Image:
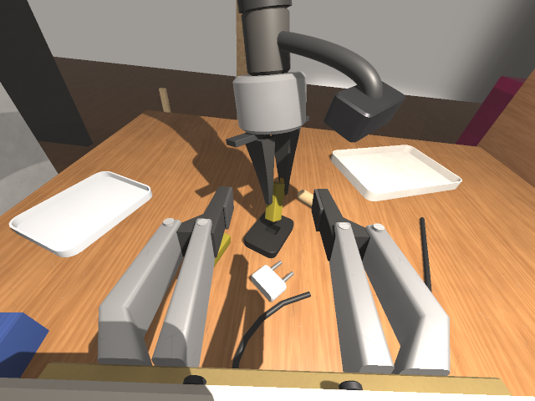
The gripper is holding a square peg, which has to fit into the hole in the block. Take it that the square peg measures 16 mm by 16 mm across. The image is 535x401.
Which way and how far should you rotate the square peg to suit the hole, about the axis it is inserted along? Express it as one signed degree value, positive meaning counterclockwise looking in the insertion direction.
+17°
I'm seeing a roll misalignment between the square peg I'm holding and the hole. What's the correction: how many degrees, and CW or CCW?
17° CCW
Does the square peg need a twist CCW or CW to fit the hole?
It needs a 17° twist CCW.
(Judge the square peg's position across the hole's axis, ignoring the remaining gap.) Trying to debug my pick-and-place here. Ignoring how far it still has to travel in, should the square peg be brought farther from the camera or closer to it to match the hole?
Closer
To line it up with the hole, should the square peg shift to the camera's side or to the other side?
the camera's side
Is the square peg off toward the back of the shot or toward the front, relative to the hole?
Toward the back
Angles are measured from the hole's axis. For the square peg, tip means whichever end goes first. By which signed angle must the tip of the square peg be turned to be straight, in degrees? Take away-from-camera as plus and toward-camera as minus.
+26°
